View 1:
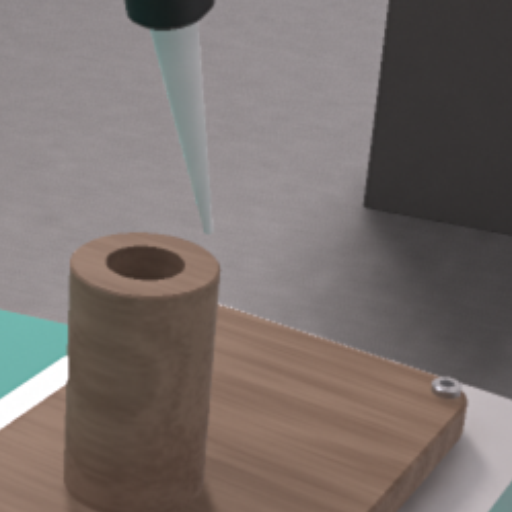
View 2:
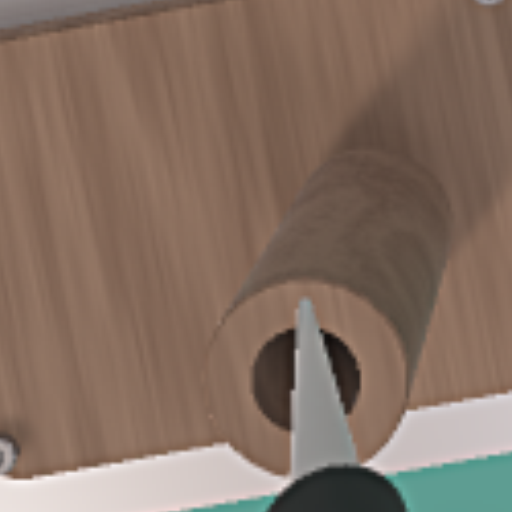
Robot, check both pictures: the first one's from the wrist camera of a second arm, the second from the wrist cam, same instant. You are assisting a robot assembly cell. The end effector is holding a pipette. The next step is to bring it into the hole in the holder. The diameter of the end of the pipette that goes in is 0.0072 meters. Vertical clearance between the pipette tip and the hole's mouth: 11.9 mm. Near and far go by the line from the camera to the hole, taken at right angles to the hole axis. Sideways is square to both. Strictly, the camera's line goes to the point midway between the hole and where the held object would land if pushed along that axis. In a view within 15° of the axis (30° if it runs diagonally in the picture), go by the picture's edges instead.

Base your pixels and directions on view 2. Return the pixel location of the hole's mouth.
[305, 380]

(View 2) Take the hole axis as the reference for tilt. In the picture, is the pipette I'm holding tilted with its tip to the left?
Yes

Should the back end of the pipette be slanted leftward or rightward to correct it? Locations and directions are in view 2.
It should be slanted leftward.

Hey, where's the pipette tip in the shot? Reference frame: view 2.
[304, 304]

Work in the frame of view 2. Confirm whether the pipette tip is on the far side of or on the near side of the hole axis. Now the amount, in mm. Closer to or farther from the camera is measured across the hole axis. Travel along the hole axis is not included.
Near side, 15 mm

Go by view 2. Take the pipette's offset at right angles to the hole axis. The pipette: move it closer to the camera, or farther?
Farther

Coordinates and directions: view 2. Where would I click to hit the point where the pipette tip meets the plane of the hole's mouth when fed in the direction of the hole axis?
[328, 255]

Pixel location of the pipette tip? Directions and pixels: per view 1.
[208, 231]

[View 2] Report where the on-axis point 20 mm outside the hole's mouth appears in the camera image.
[259, 487]

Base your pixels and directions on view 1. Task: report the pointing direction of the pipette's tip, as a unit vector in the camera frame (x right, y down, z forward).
[0.13, 0.78, 0.61]

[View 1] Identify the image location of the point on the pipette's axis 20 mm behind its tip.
[190, 122]

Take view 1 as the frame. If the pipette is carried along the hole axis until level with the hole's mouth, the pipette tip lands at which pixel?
[203, 299]

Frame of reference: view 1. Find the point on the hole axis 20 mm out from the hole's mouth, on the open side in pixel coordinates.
[151, 149]

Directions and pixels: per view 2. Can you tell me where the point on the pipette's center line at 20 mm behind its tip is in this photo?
[316, 406]

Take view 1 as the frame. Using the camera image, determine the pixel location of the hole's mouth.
[145, 262]

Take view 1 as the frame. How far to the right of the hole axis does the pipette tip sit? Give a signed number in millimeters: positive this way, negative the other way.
10

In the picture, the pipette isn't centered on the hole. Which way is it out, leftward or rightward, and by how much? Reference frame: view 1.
Rightward, 10 mm
